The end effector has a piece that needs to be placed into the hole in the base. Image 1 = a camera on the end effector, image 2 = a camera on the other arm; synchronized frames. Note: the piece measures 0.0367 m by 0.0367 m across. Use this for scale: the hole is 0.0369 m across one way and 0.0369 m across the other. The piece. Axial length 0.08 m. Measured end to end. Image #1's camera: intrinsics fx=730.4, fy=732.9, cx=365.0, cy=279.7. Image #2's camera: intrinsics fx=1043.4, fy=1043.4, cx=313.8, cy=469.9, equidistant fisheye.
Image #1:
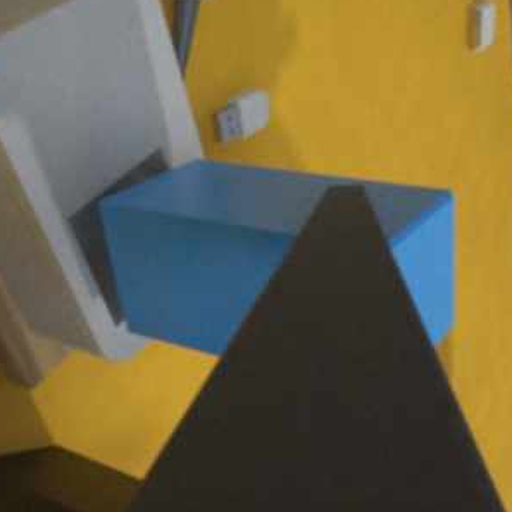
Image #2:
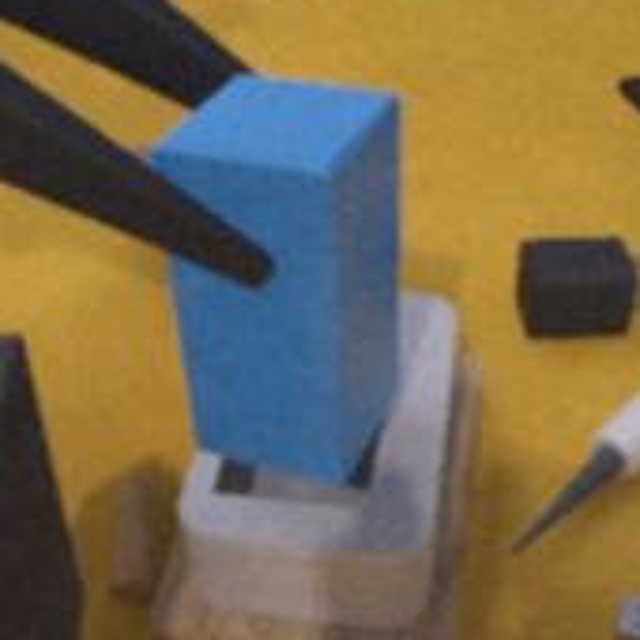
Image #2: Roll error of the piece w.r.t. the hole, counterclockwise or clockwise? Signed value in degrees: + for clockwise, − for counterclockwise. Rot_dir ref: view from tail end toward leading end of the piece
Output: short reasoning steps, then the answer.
Across its leading end, its midline runs from (236, 406) to (367, 439)
Matched to the hole, that would run from (230, 416) to (371, 428)
So it's rolled about 13° clockwise
Final answer: 13
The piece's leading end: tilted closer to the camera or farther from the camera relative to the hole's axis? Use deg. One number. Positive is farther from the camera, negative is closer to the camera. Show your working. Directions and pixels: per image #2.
If it were straight, the piece would be seen about 45° from end-on
It's seen about 49° from end-on
Its tail end leans 49 - 45 = 4° farther from the camera, so its leading end points closer to the camera
Final answer: -4
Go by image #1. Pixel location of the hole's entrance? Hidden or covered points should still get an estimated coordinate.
(138, 237)
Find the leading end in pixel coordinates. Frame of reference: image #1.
(159, 242)
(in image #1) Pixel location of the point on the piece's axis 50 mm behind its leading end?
(313, 271)
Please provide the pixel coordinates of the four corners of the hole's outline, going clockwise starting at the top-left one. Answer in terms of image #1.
(67, 219), (160, 146), (194, 251), (116, 328)
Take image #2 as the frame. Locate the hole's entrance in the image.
(301, 444)
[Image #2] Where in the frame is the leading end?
(300, 422)
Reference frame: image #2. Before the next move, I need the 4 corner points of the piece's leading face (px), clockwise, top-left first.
(266, 365), (392, 395), (339, 488), (203, 451)
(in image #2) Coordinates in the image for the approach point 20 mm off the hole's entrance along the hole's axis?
(297, 384)
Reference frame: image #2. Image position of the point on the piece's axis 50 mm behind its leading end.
(288, 243)
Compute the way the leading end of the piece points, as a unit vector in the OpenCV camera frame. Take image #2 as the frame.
[0.04, 0.72, 0.70]
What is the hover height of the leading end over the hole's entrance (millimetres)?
7.6 mm
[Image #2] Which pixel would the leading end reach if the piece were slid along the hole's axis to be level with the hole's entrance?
(301, 444)
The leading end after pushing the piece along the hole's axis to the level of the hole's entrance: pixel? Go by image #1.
(138, 237)
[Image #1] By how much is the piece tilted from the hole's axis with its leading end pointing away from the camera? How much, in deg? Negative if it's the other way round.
3
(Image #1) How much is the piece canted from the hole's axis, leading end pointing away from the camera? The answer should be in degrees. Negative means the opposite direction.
3
